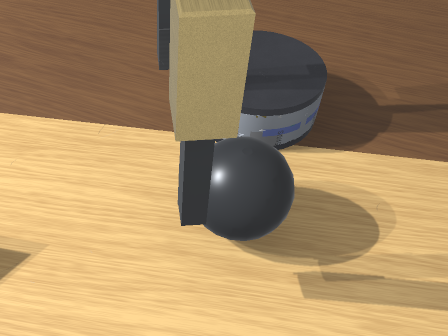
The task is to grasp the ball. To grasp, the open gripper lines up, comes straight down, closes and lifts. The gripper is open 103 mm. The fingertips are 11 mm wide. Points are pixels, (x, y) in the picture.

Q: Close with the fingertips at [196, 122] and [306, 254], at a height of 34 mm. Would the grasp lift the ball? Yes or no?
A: Yes
